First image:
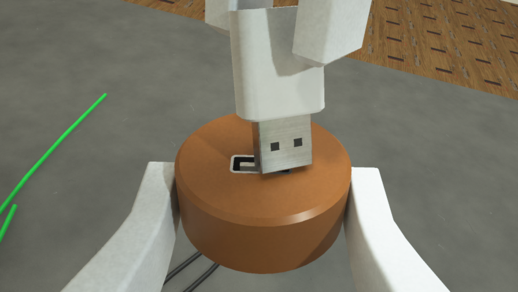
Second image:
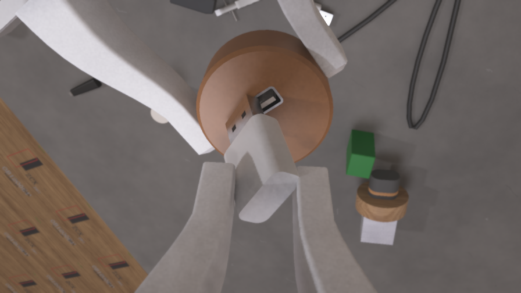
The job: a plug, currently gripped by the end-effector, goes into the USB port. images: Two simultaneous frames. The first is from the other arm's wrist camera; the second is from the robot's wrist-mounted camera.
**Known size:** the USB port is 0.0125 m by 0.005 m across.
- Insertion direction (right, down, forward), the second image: [0.04, -0.51, 0.86]
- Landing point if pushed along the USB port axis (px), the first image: (283, 170)
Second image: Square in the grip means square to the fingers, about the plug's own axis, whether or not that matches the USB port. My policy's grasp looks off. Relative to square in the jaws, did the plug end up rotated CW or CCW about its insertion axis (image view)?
CW
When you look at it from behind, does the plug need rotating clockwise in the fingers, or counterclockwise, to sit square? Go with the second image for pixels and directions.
counterclockwise
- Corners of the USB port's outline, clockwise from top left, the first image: (234, 156), (288, 158), (289, 172), (232, 171)
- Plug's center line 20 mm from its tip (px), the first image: (278, 74)
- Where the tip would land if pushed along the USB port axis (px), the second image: (241, 109)
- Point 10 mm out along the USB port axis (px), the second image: (257, 121)
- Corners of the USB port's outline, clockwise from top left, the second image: (236, 110), (271, 87), (281, 100), (247, 122)
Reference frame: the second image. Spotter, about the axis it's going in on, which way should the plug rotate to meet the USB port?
Clockwise
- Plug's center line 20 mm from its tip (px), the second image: (256, 159)
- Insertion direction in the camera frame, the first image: [-0.01, 0.80, 0.60]
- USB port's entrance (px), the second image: (259, 105)
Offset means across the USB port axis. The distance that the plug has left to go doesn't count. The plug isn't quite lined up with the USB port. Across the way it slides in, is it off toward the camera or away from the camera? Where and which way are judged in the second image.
away
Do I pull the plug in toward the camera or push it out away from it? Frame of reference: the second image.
Pull it in toward the camera, 2.1 mm.
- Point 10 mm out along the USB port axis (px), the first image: (262, 127)
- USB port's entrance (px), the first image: (261, 164)
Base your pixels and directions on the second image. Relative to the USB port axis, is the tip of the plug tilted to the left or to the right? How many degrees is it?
17 deg left
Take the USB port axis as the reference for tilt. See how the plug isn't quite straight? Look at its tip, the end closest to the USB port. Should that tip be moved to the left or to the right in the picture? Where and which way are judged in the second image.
Right
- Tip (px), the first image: (283, 166)
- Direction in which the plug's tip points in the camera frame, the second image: [-0.22, -0.67, 0.70]
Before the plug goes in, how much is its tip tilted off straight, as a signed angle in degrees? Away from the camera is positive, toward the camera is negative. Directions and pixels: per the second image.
-11°
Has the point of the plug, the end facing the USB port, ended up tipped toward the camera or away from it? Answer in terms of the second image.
Toward the camera
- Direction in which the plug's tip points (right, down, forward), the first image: [0.07, 0.95, 0.30]
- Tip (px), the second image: (241, 111)
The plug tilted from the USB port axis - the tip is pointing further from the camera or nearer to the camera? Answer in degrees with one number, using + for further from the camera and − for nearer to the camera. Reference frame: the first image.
-19
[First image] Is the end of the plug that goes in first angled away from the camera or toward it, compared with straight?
toward
